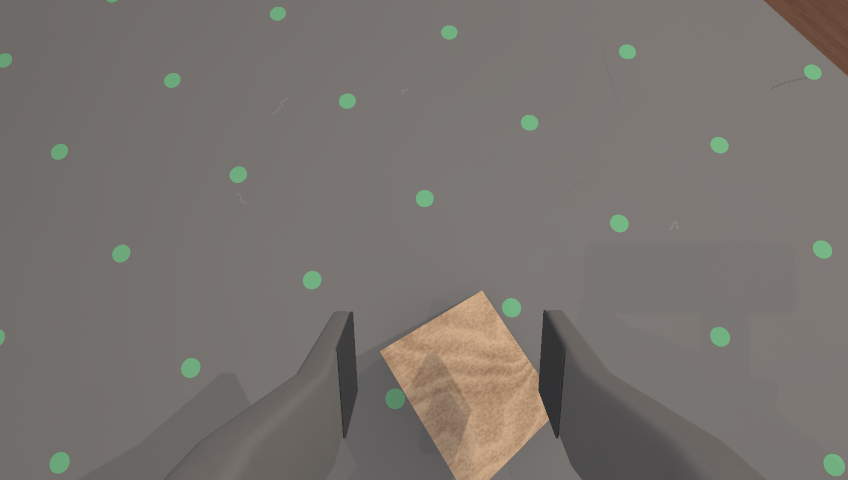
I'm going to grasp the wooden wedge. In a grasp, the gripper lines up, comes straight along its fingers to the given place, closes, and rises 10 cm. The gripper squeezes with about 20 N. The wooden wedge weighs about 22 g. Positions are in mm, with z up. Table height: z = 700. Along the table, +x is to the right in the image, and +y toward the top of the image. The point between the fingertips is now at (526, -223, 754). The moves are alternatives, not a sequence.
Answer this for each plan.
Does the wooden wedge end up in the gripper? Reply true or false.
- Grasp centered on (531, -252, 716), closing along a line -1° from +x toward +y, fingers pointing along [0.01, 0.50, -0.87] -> false
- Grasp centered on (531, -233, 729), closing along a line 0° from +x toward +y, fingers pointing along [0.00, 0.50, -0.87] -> false
